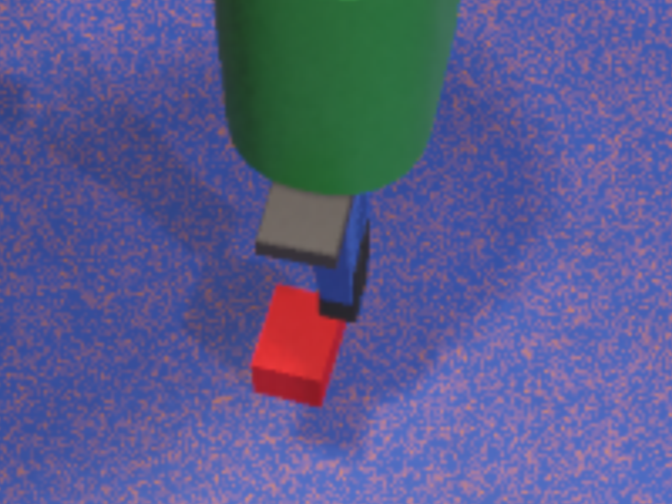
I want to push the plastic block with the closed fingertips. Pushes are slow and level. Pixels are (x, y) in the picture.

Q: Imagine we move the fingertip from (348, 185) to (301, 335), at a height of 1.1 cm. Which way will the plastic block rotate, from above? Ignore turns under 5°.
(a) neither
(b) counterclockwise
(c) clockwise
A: a
